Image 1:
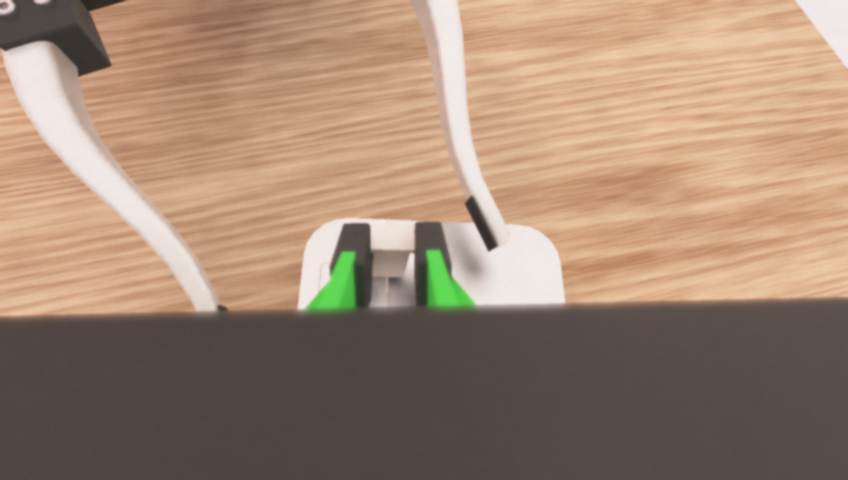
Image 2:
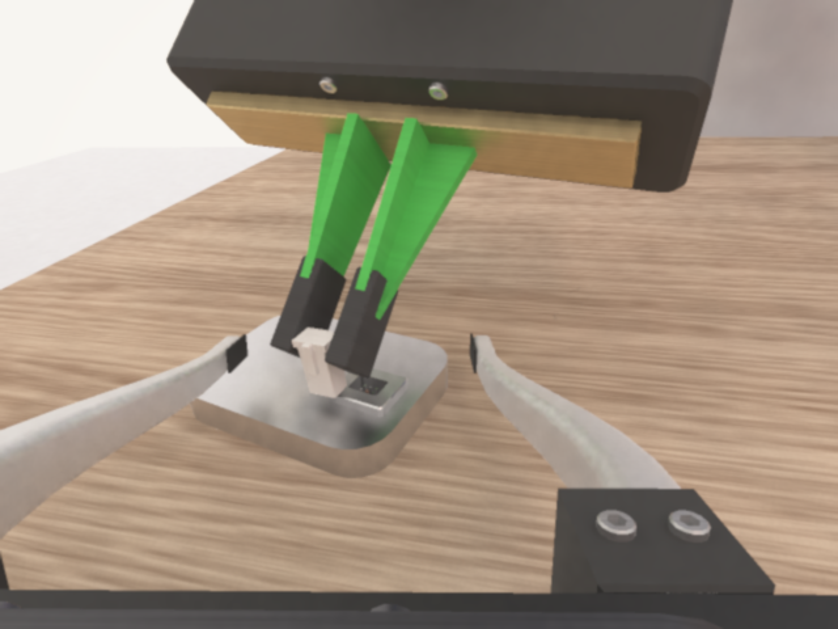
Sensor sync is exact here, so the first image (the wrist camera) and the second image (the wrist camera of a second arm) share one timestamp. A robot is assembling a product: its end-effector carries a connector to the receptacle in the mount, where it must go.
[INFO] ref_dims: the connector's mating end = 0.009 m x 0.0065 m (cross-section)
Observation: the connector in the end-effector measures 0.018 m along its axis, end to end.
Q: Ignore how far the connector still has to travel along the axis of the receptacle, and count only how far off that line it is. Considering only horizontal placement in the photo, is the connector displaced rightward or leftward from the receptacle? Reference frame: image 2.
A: It's displaced leftward.

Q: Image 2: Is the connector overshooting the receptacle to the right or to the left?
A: left

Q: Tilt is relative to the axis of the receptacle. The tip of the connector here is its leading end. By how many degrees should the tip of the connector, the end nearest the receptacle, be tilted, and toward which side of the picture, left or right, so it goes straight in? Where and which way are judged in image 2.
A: 4.0° to the left

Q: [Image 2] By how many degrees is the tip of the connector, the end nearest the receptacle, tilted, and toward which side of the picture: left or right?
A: 4.0° to the right

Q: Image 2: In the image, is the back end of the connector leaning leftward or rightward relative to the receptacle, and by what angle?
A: Leftward, 4.0°
